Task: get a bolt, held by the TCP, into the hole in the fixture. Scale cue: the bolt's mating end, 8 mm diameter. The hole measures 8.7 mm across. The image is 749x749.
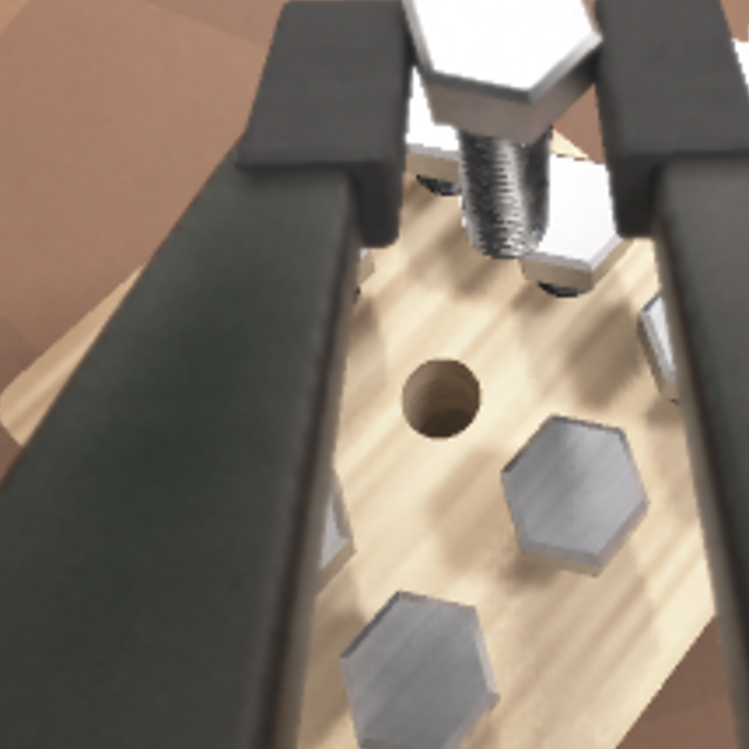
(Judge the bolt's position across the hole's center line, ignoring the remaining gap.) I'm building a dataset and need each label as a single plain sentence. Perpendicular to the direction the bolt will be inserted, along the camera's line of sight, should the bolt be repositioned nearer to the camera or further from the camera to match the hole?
It should be repositioned nearer to the camera.
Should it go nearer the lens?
Yes
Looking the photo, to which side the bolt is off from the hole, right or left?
Right
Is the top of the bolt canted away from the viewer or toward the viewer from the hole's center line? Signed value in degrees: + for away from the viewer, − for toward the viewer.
0
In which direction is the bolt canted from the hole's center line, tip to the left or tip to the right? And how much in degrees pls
Left, 1°
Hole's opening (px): (441, 398)
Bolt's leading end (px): (506, 221)
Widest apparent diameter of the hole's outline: 83 px
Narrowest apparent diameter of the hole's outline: 78 px
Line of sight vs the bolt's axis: 24°
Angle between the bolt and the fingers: 61°
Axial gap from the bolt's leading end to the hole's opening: 31.7 mm
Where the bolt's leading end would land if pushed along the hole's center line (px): (512, 335)
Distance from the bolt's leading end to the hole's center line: 10.2 mm
